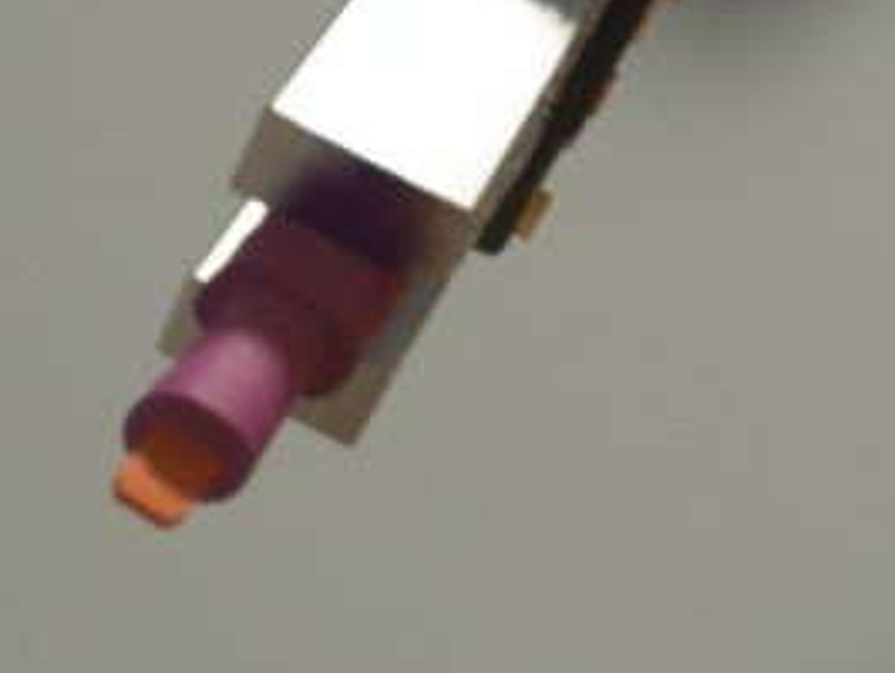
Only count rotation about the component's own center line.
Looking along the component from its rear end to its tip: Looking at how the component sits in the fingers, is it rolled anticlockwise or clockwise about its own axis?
Anticlockwise

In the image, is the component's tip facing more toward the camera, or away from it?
Toward

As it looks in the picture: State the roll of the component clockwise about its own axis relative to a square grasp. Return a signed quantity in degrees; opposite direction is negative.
8
